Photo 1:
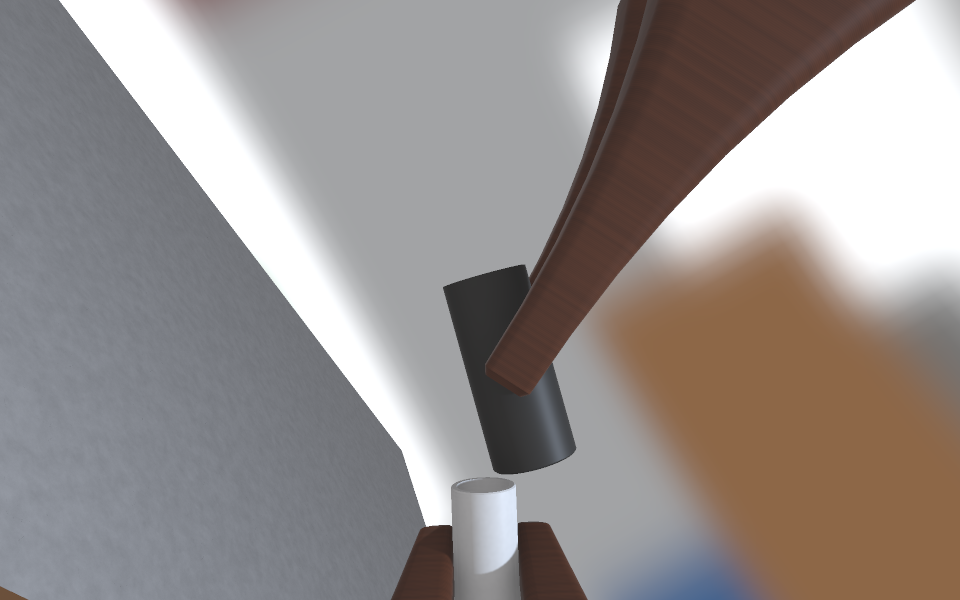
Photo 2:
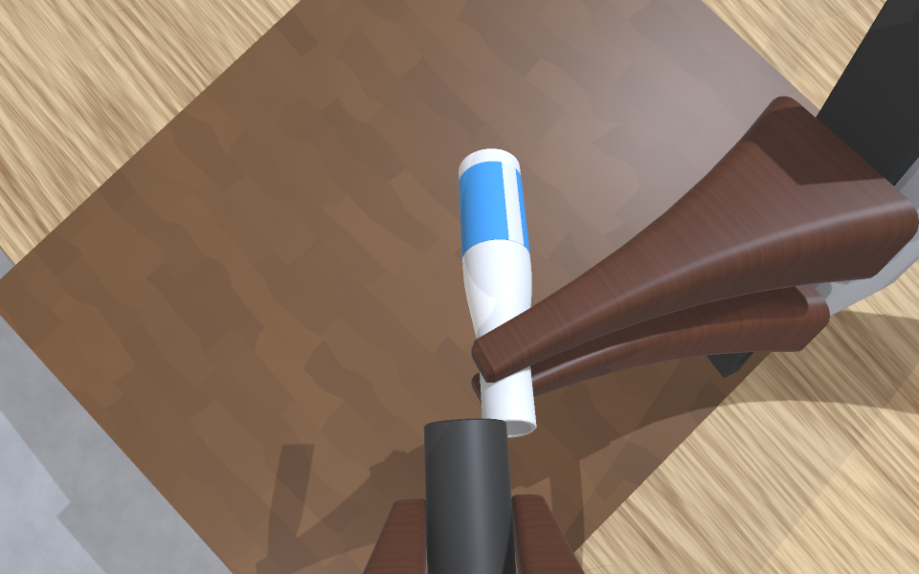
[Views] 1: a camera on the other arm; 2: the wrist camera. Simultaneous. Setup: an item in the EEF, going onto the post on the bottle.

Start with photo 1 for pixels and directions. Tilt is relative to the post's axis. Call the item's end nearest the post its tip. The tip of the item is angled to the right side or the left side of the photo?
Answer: It is angled to the right side.
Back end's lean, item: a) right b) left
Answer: b
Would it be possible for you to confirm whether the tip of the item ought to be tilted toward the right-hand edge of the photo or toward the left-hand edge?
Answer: It ought to be tilted toward the left-hand edge.
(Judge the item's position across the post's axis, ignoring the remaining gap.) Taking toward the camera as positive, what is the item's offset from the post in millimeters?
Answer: -9 mm
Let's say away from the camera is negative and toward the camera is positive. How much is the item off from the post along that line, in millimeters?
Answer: -9 mm
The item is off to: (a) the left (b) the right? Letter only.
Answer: b
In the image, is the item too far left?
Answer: No
